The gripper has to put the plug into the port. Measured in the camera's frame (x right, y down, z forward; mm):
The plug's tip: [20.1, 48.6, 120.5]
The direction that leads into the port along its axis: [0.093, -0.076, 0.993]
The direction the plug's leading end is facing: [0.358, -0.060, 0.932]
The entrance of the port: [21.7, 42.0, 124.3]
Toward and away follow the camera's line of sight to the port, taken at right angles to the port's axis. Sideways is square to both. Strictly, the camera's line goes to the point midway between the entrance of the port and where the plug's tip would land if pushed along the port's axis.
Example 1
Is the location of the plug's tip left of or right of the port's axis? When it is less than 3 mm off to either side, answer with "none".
none

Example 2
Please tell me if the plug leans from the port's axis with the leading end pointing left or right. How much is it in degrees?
right, 15°

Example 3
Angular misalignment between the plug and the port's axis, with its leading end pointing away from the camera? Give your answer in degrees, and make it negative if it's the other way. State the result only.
4

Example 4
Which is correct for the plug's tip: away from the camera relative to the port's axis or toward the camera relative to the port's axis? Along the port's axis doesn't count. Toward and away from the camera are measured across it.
away
